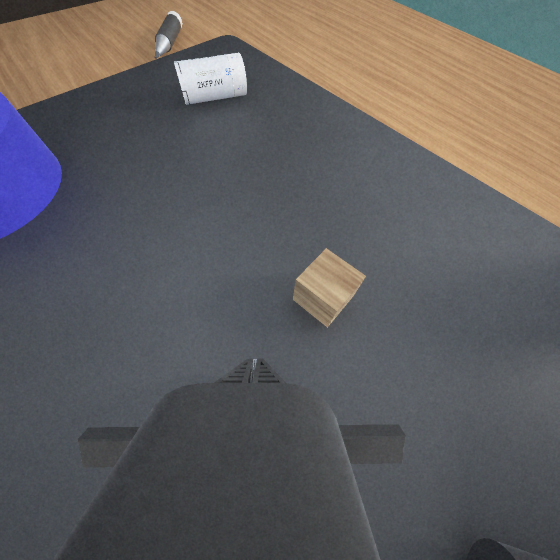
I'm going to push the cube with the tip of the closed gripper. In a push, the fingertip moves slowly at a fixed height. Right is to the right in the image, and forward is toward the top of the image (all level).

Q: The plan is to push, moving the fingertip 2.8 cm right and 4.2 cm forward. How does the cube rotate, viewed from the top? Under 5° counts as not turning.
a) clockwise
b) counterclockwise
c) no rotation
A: a

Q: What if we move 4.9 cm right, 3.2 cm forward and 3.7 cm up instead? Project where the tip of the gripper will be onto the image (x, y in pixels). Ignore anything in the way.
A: (361, 281)

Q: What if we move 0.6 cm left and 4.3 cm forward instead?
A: (248, 291)

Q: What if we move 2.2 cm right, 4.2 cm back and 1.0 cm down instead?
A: (299, 463)

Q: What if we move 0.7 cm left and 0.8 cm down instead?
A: (244, 370)

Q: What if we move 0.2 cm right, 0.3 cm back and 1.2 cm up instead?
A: (256, 369)

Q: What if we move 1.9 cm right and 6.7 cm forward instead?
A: (290, 258)
